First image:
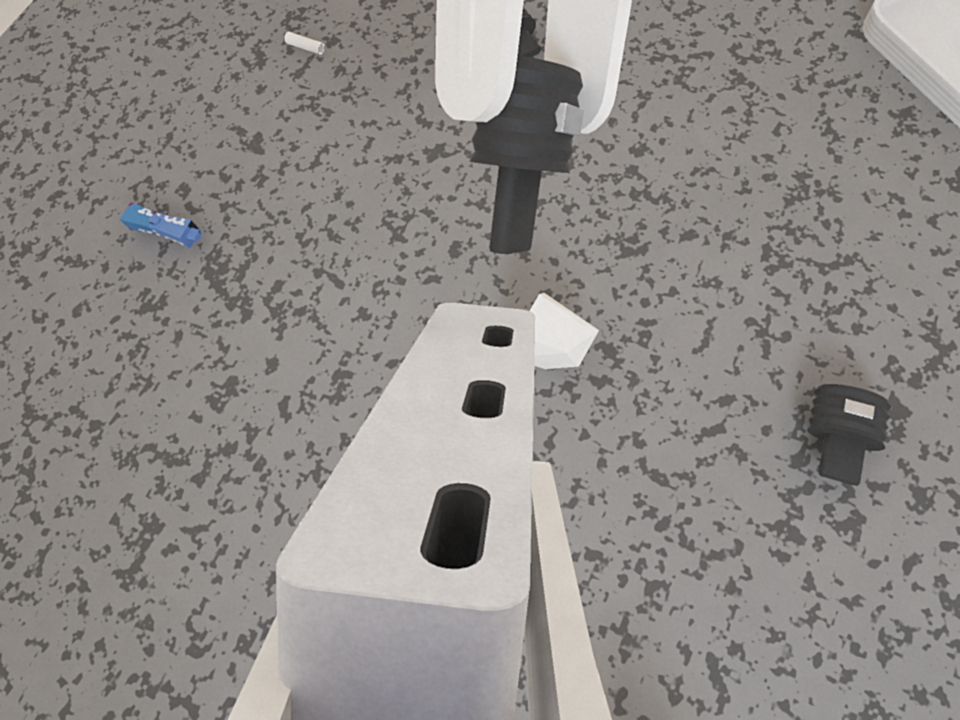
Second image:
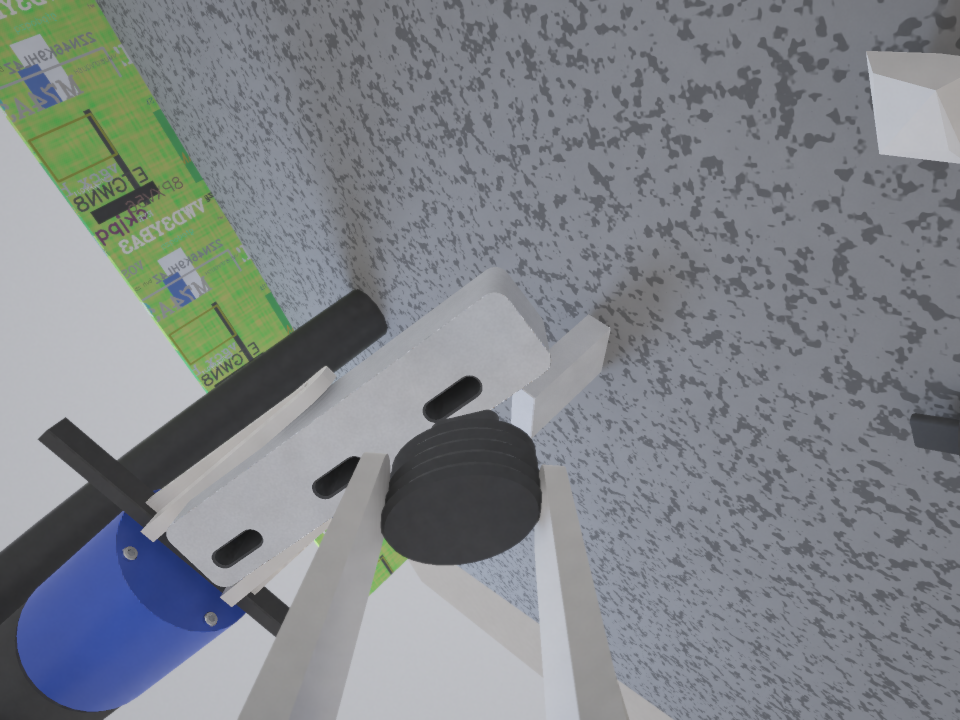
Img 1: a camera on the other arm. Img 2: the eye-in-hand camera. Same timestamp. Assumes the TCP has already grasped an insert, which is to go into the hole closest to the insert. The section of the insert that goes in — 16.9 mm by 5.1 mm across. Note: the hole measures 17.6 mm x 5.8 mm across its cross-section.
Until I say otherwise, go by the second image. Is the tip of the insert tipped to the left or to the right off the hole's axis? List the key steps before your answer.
Tip at (465, 423)
30 mm back along its center line: (462, 491)
If it were straight, that would be at (457, 489)
The difference has a component of 5.1 px to the right
At about 4.99 px/mm, that's 5.1 / 4.99 = 1.0 mm
Its rear end leans asin(1.0 / 30) = 2° that way, so its tip points to the left
=> Left
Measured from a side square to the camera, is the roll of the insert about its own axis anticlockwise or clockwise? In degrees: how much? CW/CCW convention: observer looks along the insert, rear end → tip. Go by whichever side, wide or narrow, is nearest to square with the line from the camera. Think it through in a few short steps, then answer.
Across its tip, its midline runs from (433, 431) to (496, 416)
Square to the camera, that would run from (432, 422) to (497, 425)
So it's rolled about 17° anticlockwise
=> Anticlockwise, 17 deg
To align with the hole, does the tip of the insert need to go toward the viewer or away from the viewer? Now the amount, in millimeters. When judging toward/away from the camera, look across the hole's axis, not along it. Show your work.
The second image: tip at (465, 423), hole at (452, 399)
The first image: tip at (510, 250), hole at (498, 335)
Let g be the gap along the axis, d the offset away from the second image's camera, and s the offset to the right in the second image
s ≈ 4.1 mm
In the second image it looks 5.3 mm out along the axis: 0.41 g + 0.91 d - 0.03 s = 5.3
In the first image it looks 20.3 mm out along the axis: 0.96 g - 0.2 d + 0.19 s = 20.3
Solving: g = 19.7 mm, d = -2.9 mm
=> Away, 2.9 mm
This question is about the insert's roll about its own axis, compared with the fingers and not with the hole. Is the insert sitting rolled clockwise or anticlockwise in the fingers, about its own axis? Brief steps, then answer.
Across its tip, its midline runs from (433, 431) to (496, 416)
Square in the fingers, that would run from (432, 421) to (497, 425)
So it's rolled about 18° anticlockwise
=> Anticlockwise
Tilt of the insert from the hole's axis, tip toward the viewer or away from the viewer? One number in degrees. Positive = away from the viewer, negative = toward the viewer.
-1
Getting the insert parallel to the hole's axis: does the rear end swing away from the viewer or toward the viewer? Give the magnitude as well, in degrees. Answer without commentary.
Toward, 1 deg
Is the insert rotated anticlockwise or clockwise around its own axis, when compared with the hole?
Clockwise
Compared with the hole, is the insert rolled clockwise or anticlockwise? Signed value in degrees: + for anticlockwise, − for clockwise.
-23
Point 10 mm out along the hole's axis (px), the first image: (501, 294)
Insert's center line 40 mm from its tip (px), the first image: (533, 67)
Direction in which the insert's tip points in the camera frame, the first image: [-0.11, 0.95, 0.30]
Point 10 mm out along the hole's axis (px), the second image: (449, 415)
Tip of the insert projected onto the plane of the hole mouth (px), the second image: (468, 392)
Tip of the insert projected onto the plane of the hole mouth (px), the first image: (503, 330)
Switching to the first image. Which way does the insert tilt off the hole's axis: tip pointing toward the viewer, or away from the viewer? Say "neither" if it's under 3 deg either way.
neither
